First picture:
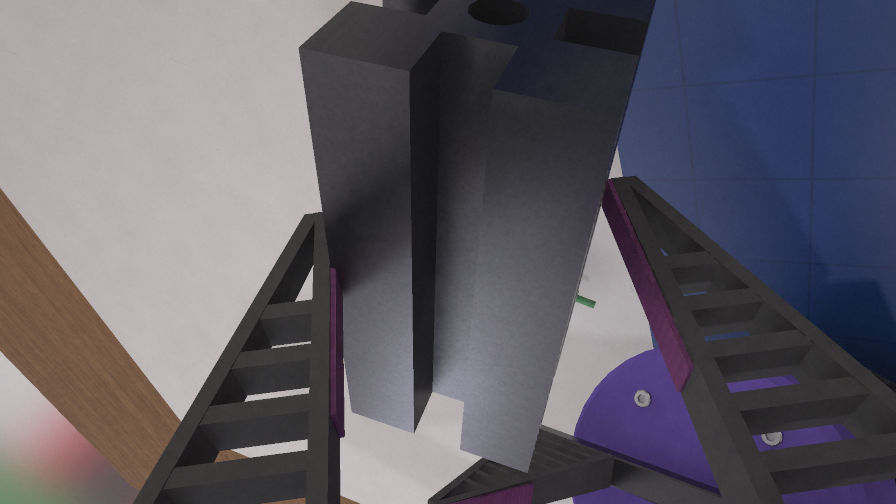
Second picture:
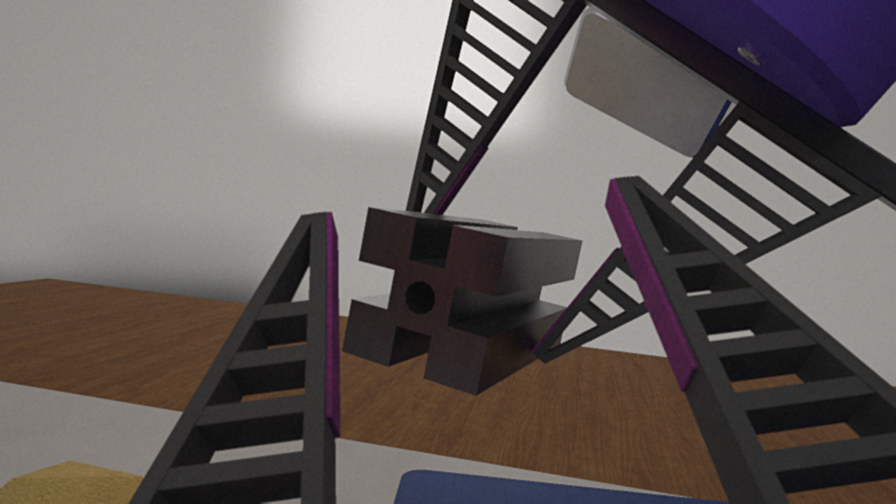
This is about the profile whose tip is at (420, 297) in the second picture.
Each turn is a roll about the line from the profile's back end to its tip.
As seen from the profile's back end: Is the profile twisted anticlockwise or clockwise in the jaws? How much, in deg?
Clockwise, 27°
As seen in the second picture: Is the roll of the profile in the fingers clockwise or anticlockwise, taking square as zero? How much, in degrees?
Anticlockwise, 27°
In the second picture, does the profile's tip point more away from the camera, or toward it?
Toward
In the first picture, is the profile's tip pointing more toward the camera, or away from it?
Away
